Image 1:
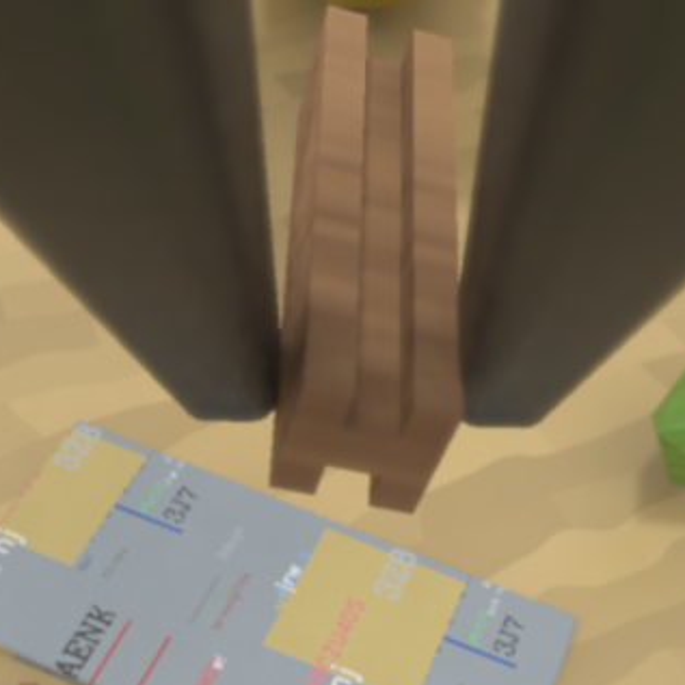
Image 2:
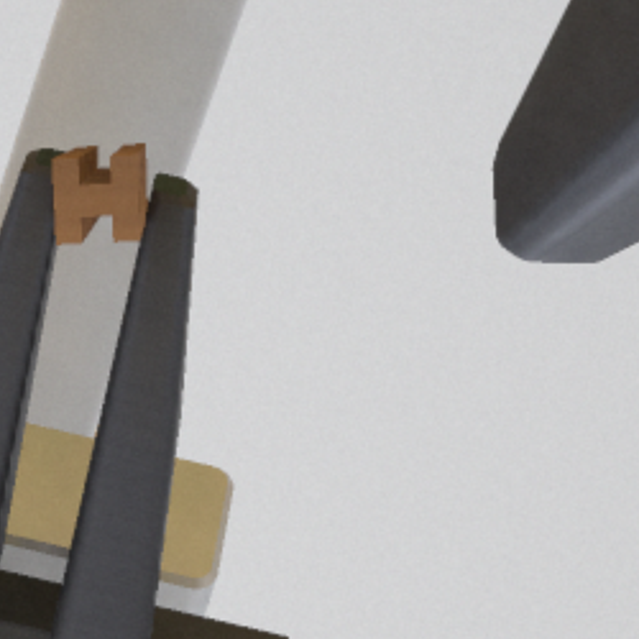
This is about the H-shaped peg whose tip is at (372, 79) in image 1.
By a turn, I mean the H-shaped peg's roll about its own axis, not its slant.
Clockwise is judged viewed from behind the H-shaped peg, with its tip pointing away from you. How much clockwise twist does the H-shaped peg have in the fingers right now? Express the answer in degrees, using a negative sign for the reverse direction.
15.0
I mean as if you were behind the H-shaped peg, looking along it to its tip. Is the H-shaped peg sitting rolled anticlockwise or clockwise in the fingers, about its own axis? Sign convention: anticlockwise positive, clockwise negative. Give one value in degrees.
-15.0
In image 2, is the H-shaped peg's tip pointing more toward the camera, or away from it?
Toward
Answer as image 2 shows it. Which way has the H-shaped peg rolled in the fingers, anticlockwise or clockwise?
Anticlockwise
